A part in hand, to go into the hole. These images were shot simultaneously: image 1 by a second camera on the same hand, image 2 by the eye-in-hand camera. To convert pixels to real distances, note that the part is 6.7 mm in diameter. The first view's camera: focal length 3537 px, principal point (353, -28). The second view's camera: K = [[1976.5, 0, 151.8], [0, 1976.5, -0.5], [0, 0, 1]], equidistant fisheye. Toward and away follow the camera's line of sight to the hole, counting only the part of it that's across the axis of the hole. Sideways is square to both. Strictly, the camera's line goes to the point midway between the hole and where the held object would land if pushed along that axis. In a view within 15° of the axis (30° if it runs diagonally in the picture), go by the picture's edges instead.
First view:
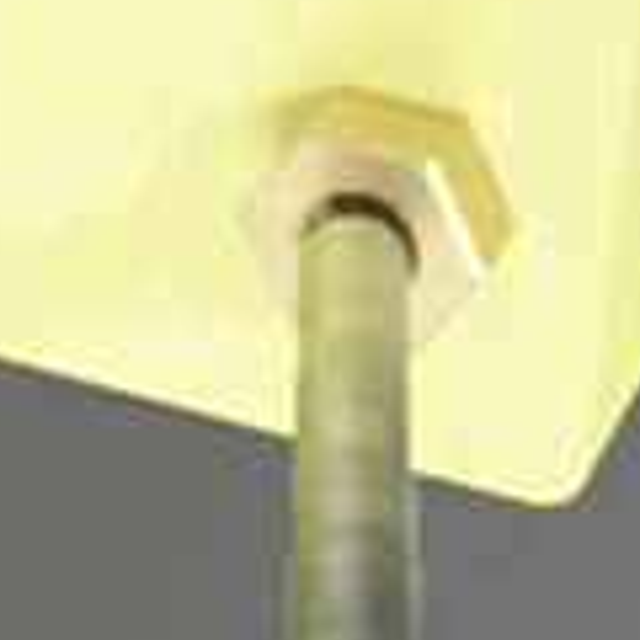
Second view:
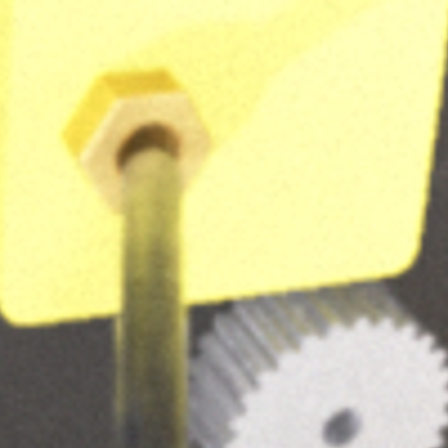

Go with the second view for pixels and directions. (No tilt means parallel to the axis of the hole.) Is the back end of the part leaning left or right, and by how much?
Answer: Left, 18°
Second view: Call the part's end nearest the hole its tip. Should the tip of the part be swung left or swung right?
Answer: It should be swung left.
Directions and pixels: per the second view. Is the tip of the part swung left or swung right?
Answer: It's swung right.
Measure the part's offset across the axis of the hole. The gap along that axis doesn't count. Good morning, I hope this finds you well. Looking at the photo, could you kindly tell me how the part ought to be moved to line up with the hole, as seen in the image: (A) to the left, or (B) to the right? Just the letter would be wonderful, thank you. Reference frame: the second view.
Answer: B
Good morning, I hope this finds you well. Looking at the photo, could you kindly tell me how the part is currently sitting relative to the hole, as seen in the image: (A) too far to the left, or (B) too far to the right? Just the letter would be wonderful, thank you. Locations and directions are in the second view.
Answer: A
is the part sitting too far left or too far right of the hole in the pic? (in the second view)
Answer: too far left
